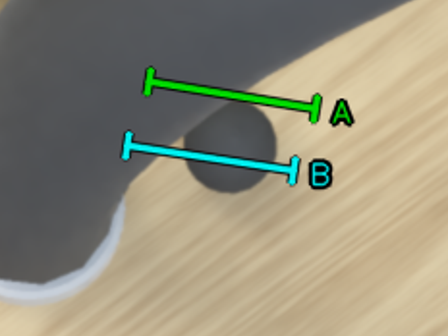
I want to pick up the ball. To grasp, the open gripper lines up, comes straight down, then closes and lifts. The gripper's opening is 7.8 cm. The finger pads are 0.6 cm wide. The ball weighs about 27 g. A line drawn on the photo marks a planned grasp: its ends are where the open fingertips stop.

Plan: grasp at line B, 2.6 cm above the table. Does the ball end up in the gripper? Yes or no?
Yes
